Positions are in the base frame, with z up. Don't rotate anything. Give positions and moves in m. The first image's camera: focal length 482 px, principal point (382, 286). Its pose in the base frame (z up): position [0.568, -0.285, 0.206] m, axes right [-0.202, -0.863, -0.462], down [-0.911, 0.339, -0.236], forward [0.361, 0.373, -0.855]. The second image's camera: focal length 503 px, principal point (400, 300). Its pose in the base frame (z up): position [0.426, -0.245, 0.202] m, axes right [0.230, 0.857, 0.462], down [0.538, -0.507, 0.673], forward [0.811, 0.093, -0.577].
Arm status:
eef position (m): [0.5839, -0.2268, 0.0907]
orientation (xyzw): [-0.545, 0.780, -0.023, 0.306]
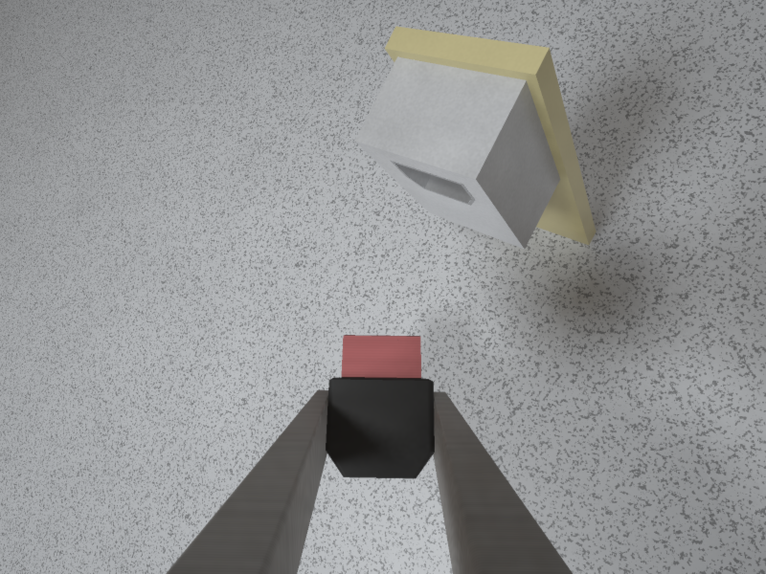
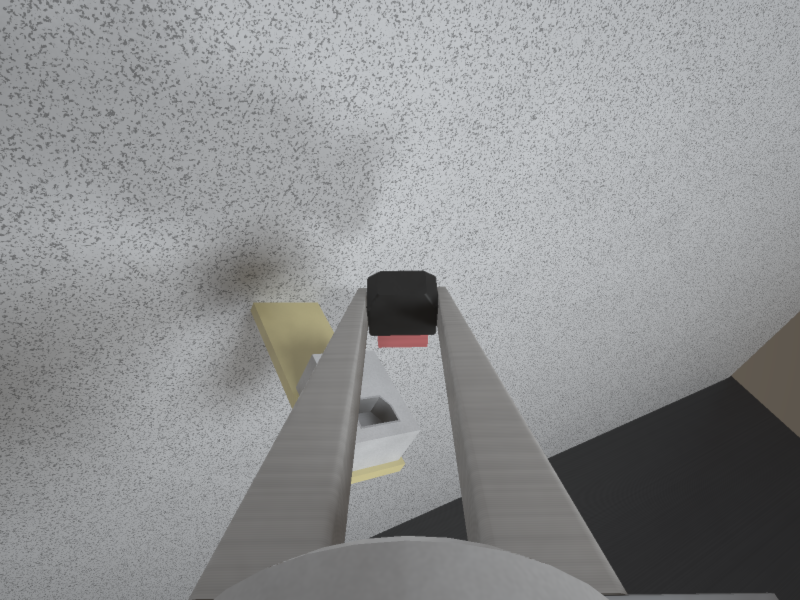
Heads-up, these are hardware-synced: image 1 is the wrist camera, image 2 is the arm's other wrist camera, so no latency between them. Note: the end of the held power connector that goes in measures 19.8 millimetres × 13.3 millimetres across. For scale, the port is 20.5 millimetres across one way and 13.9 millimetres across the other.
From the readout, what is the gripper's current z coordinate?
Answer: 0.0907 m

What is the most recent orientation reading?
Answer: [-0.545, 0.780, -0.023, 0.306]
